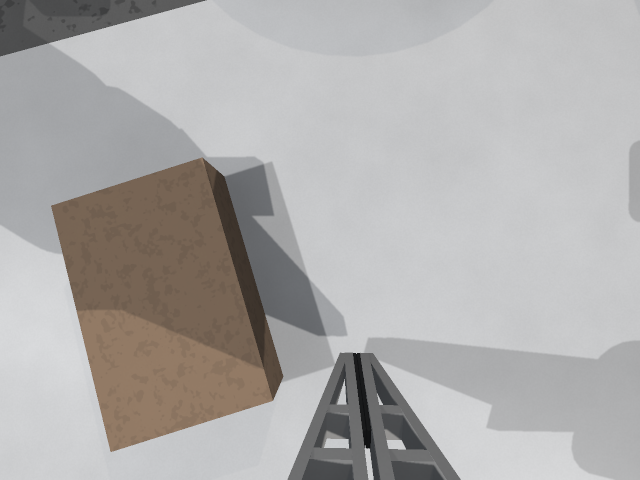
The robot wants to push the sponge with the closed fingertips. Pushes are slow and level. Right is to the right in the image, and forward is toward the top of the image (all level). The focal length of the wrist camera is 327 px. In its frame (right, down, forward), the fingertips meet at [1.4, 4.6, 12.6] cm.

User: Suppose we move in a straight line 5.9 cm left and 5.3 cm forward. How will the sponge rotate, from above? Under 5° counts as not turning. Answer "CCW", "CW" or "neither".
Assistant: CCW
